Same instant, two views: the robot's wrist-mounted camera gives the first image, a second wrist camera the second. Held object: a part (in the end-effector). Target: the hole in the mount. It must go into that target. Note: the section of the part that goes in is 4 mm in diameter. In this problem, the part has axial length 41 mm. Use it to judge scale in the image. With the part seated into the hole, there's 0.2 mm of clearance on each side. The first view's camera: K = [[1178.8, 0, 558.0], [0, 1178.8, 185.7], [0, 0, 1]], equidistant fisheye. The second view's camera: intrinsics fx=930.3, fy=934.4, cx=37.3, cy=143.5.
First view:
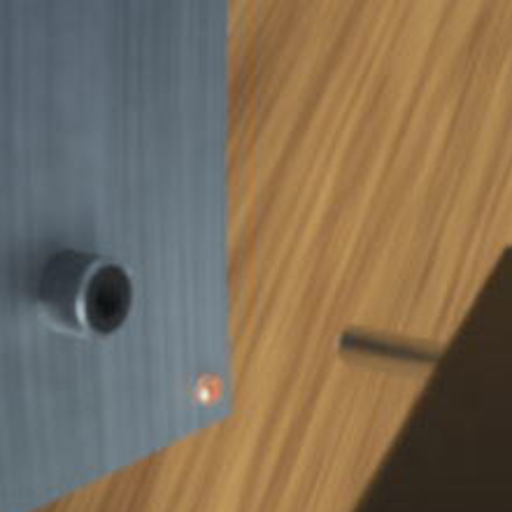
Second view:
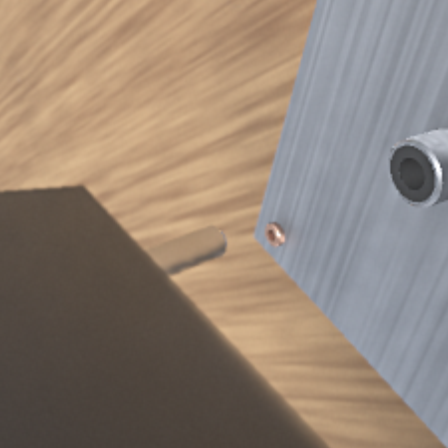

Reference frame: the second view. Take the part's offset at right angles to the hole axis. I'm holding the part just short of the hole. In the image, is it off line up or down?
down
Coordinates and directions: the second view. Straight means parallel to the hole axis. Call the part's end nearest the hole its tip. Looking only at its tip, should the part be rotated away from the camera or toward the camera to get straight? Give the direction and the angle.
Toward the camera, 3°
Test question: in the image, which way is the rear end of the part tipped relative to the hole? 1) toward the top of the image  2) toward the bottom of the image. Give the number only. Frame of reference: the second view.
2
